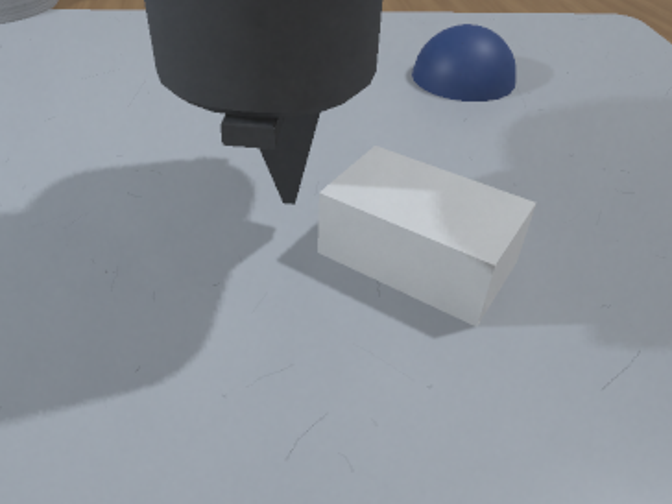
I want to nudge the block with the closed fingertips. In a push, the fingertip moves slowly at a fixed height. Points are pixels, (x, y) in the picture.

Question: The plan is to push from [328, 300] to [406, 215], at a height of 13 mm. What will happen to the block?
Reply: It slides, and turns clockwise by about 35° (seen from above).
